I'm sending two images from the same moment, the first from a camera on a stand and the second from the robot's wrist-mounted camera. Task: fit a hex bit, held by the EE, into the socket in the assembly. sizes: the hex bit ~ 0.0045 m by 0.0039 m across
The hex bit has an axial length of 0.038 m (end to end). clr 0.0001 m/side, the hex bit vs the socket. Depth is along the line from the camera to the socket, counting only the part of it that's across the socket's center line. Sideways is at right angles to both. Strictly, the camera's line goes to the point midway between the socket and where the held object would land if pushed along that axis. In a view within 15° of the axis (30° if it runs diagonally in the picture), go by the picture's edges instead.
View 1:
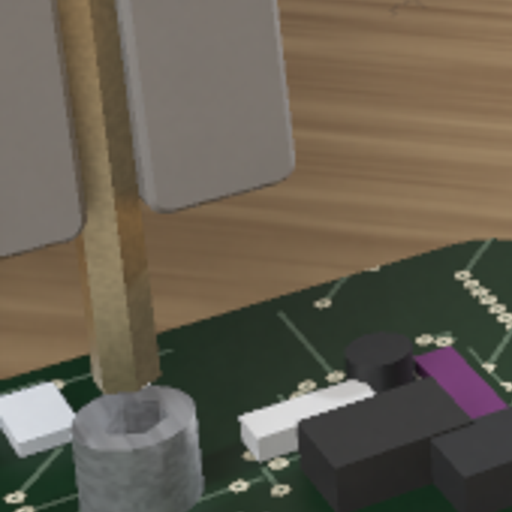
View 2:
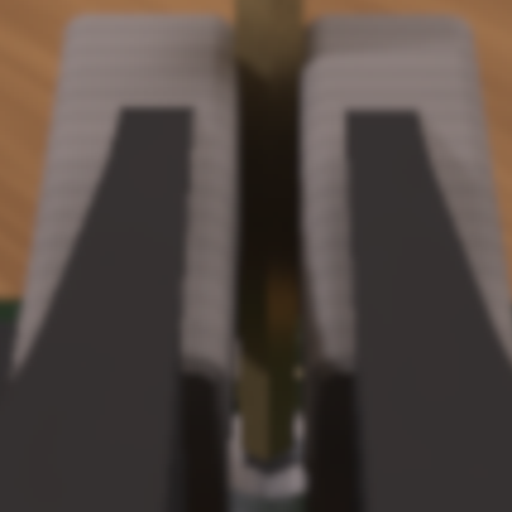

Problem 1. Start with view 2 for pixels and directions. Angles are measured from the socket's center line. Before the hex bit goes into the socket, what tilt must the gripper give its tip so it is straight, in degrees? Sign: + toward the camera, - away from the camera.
+2°
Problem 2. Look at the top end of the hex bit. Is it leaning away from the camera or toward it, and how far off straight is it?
Toward the camera, 2 degrees
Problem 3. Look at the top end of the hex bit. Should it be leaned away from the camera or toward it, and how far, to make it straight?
Away from the camera, 2 degrees
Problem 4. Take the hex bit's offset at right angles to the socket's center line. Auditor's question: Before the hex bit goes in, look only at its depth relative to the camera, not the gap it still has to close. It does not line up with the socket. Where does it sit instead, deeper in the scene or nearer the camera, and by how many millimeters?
Nearer the camera, 1.2 mm
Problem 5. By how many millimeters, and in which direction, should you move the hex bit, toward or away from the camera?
1.2 mm away from the camera
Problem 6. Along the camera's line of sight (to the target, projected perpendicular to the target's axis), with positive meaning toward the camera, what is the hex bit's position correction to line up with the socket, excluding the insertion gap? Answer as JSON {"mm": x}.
{"mm": -1.2}
